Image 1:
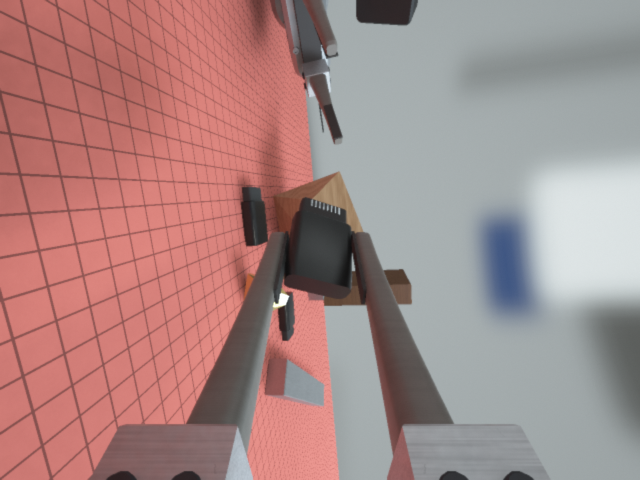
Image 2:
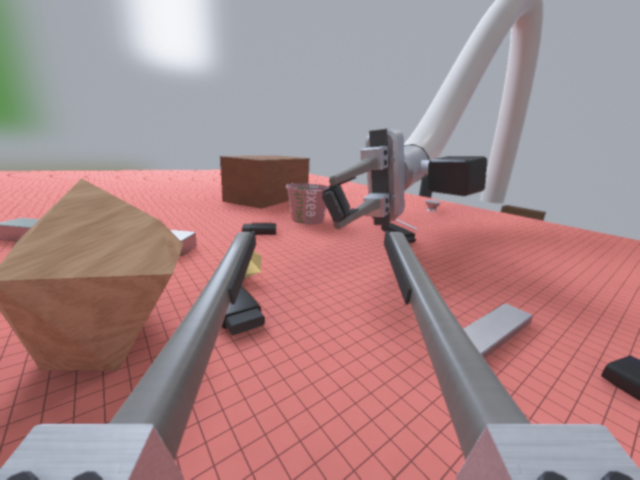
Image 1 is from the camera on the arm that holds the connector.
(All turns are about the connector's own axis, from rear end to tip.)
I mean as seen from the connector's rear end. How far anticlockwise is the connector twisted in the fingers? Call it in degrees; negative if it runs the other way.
-21
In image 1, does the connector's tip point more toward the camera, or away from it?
away
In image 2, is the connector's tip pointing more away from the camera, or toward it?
toward
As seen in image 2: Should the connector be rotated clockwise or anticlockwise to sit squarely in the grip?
clockwise
